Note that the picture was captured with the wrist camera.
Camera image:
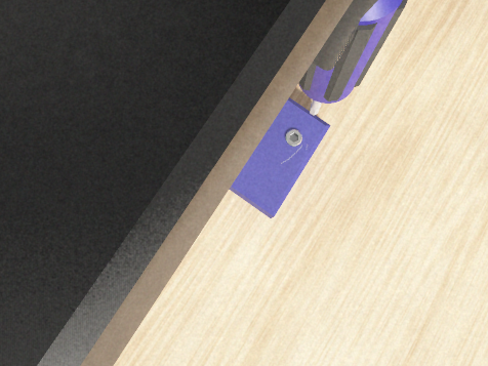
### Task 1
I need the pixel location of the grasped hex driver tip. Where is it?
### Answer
(313, 111)

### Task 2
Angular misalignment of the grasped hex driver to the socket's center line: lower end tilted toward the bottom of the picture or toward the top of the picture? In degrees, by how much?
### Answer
1° up

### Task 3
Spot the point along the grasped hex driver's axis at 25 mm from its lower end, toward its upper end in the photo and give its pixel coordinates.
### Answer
(319, 95)

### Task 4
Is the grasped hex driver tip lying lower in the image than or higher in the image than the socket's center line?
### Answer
higher

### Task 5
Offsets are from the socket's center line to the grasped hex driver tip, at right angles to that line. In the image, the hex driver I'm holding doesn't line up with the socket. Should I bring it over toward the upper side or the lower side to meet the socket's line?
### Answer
lower

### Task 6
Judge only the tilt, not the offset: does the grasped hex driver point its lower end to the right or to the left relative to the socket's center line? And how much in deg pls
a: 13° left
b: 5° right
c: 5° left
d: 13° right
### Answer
b

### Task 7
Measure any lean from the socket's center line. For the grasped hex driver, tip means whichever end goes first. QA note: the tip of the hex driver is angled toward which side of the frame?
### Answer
Right

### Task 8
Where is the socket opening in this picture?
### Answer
(294, 137)

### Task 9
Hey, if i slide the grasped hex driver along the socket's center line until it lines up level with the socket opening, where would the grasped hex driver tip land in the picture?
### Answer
(297, 133)

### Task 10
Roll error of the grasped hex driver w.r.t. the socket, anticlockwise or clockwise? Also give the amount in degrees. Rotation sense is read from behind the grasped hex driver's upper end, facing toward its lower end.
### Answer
Unclear from this view: probably between 16° clockwise and 15° anticlockwise. I'd look again from closer, or from another side.
